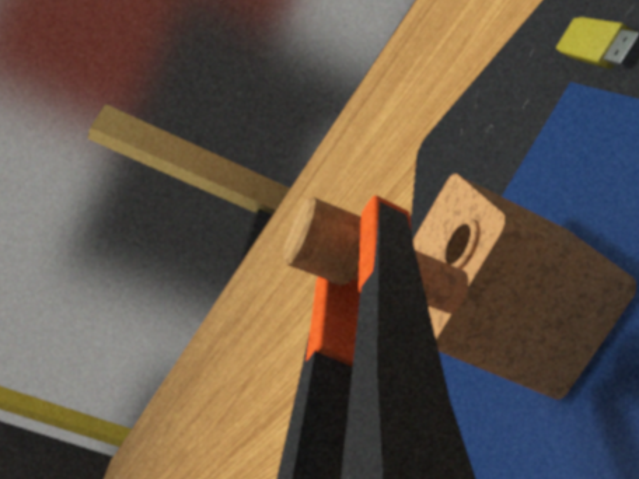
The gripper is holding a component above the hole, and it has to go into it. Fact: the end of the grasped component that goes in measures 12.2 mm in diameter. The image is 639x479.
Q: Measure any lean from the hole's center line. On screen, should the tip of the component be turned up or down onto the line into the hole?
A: down

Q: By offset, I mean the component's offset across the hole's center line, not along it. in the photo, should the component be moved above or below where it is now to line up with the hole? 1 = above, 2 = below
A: 1

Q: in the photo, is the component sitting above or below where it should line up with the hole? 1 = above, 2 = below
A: 2

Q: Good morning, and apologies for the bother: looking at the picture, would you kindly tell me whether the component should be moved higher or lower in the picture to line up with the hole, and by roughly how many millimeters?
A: Higher, by 12 mm

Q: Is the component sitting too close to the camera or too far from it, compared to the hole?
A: Too close

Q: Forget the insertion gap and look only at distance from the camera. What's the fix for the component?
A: Move it away from the camera.

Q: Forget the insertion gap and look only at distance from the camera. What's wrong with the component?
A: Too close to the camera.
